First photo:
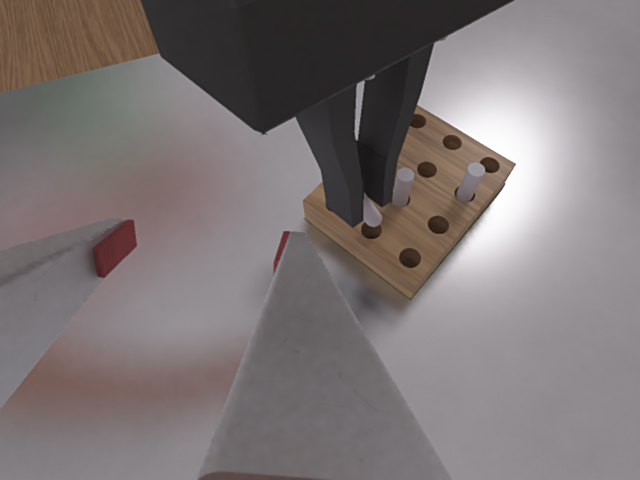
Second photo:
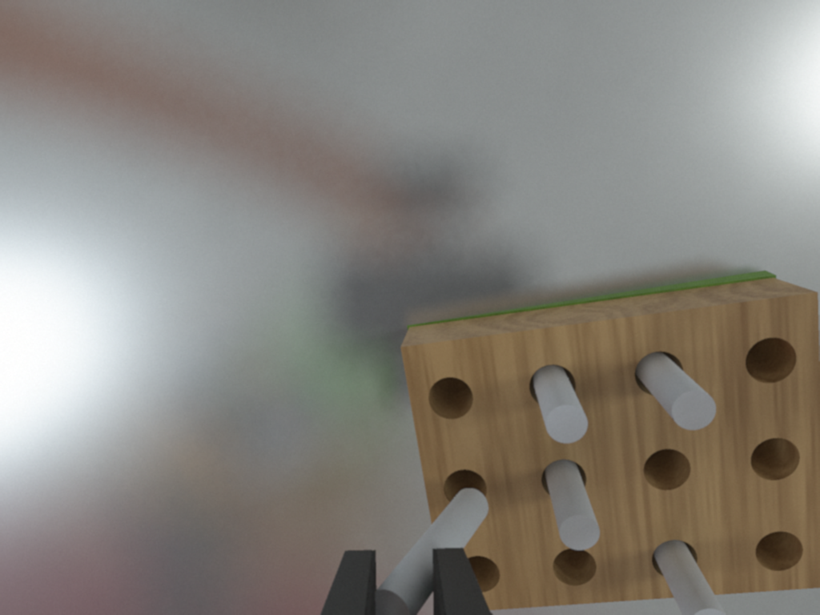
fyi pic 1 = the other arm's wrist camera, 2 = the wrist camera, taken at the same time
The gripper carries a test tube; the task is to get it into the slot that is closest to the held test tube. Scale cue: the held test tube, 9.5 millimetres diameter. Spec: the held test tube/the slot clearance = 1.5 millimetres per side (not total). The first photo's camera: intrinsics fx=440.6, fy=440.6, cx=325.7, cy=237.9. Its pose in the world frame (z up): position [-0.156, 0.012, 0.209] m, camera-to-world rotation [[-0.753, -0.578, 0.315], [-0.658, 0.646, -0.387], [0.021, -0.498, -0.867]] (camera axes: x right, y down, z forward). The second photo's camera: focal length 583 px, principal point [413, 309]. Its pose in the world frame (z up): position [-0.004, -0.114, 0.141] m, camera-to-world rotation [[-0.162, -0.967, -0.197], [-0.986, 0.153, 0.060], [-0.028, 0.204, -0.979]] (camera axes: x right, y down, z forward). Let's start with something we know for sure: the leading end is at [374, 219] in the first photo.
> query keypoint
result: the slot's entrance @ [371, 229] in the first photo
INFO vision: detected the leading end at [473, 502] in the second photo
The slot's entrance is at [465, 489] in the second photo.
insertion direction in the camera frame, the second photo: [0.10, -0.22, 0.97]
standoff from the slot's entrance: 9 mm
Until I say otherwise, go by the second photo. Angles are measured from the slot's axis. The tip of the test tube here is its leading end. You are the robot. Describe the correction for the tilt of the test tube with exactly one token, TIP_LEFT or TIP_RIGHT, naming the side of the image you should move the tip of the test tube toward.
TIP_LEFT
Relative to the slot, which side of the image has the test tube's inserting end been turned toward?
Right
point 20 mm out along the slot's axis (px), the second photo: [464, 529]
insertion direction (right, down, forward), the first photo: [0.03, 0.45, 0.89]
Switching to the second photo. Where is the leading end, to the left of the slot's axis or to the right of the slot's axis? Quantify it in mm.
2 mm right
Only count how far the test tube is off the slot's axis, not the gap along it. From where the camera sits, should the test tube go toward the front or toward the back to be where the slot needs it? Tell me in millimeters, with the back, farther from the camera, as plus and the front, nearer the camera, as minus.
+1 mm
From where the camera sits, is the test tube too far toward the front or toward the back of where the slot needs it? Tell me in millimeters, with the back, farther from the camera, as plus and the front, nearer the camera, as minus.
-1 mm
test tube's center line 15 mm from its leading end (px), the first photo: [368, 212]
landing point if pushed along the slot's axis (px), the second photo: [473, 486]
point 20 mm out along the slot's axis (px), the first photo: [373, 212]
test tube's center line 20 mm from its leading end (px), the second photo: [443, 541]
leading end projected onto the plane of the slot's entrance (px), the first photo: [373, 226]
